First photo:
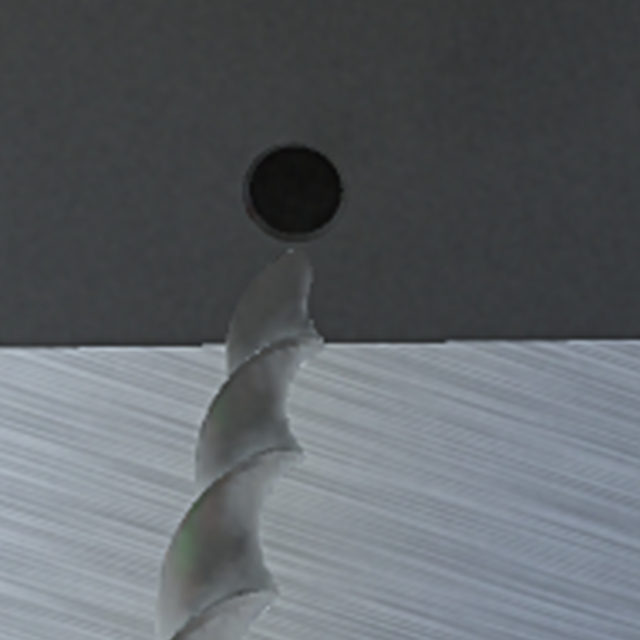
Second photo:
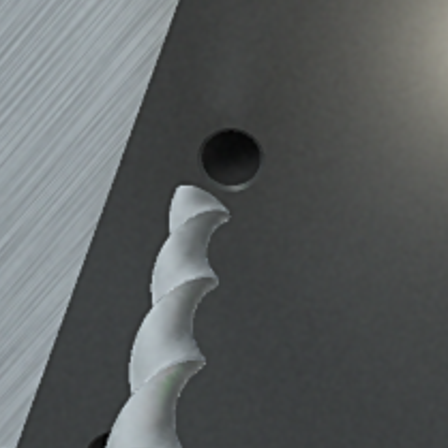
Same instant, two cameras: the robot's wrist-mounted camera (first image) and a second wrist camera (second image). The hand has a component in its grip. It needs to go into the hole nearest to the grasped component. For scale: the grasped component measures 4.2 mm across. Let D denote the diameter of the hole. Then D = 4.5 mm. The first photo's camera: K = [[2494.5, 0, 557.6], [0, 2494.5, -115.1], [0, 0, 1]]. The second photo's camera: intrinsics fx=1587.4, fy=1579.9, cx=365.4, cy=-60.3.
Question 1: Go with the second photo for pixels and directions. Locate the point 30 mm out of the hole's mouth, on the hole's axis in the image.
(196, 346)

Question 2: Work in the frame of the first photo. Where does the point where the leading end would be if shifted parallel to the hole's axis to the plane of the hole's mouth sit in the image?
(304, 219)

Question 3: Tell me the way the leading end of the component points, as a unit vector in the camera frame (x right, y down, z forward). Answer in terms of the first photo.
[-0.02, -0.22, 0.97]

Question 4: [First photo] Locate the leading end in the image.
(288, 290)

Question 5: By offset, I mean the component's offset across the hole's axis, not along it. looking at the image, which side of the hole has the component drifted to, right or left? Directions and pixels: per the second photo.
left

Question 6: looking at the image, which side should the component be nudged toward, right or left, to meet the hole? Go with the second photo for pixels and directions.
right

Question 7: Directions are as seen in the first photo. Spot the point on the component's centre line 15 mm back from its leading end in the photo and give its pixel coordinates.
(254, 437)

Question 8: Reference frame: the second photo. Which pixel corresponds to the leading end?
(202, 203)

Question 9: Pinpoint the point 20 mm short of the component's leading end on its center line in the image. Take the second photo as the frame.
(173, 336)

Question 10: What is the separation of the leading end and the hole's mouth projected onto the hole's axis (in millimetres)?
8.9 mm

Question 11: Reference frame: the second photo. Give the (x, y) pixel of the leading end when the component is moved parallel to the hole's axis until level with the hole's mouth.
(212, 158)

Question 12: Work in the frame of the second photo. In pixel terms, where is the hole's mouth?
(231, 159)

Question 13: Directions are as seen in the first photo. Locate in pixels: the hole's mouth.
(295, 192)

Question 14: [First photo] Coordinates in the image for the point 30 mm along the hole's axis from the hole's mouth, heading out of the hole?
(224, 476)
